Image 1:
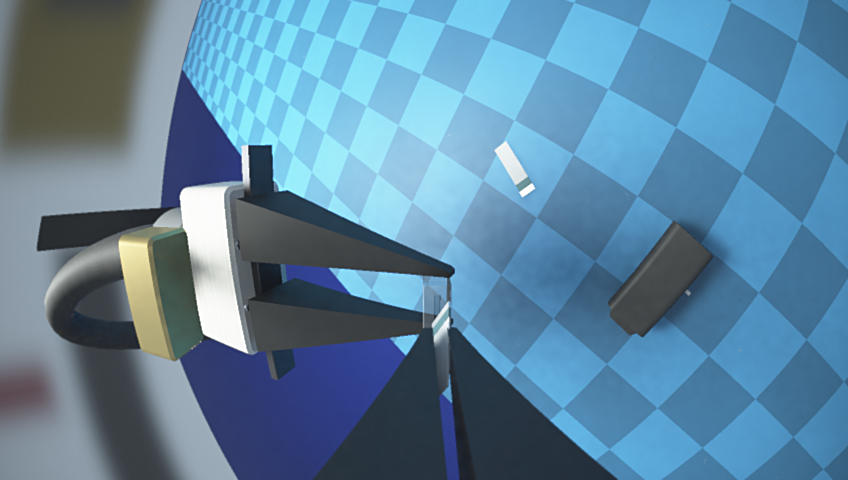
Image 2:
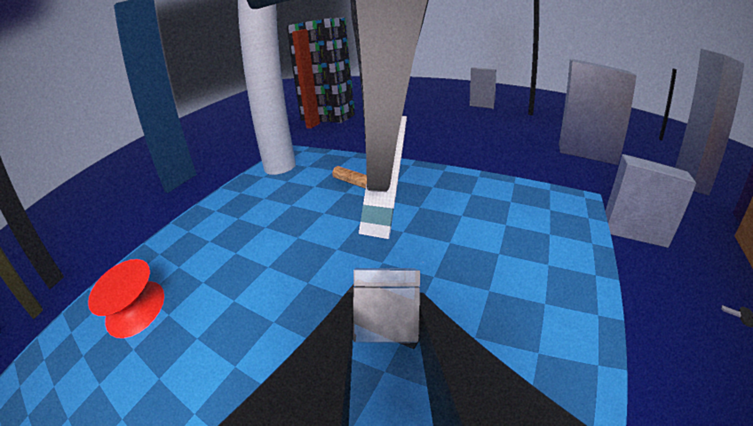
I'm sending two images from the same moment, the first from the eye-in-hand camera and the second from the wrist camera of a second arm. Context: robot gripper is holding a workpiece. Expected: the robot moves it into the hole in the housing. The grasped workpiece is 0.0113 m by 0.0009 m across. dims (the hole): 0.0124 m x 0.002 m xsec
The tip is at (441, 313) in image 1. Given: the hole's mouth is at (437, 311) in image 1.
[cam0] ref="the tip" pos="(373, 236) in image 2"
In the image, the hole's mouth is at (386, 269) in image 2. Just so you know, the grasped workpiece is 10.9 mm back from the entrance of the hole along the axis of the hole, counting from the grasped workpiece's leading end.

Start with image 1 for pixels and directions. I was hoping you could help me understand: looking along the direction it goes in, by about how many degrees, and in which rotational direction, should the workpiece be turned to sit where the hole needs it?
30.0° counterclockwise

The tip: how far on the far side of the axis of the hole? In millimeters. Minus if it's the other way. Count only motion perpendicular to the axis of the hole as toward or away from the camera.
-4

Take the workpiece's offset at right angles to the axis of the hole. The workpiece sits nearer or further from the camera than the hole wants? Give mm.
Nearer, 4 mm.

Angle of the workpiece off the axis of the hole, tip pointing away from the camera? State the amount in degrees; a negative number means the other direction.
-6.9

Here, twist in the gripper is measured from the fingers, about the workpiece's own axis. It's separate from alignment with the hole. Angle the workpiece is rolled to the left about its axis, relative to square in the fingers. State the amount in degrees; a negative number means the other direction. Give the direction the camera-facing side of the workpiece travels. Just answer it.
-29.7

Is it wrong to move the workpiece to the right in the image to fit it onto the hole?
Yes
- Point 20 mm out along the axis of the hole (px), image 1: (440, 336)
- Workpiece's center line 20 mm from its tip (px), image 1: (439, 348)
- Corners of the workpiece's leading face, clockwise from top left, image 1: (448, 300), (450, 301), (434, 324), (432, 323)
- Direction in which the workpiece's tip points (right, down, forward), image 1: [0.07, -0.36, 0.93]
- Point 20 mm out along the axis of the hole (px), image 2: (386, 208)
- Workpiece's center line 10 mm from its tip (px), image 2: (378, 206)
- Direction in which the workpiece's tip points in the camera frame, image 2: [-0.15, 0.99, -0.02]
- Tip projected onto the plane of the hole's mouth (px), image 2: (373, 268)
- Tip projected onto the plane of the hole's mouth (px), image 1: (439, 300)
